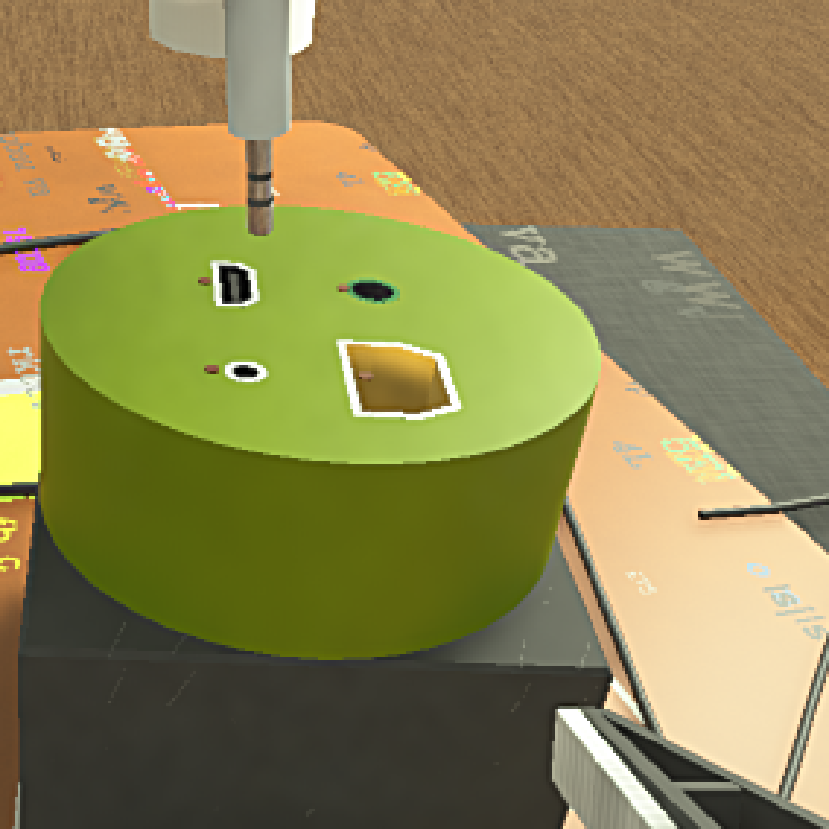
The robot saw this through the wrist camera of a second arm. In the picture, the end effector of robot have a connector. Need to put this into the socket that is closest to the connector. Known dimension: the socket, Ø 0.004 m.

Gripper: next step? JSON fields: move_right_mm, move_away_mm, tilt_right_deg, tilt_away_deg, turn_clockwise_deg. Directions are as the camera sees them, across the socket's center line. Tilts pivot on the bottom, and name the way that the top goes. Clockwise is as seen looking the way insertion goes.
{"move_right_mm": -0.1, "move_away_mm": 1.3, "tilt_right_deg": 6, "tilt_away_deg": 3, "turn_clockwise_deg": 0}
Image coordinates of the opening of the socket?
[245, 371]
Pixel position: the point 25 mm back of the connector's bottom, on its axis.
[257, 38]
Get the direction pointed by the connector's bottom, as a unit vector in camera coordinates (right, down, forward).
[0.05, 0.77, 0.64]
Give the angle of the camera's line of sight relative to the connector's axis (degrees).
65 degrees
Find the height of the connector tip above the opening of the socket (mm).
21 mm
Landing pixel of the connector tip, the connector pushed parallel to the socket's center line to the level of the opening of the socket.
[245, 376]
